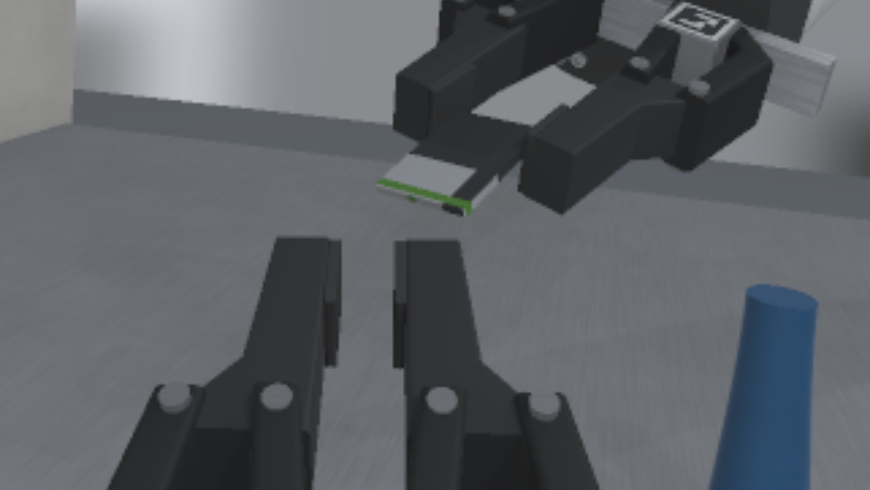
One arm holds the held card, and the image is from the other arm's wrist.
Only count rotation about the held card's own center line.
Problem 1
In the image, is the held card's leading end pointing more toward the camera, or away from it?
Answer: toward
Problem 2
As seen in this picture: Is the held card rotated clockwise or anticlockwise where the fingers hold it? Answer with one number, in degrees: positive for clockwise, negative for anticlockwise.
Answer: -14.3
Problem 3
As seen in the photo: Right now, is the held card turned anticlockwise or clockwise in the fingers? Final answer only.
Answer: anticlockwise
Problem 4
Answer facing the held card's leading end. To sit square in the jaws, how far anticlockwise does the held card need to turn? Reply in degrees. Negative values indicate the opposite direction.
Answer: -14.3
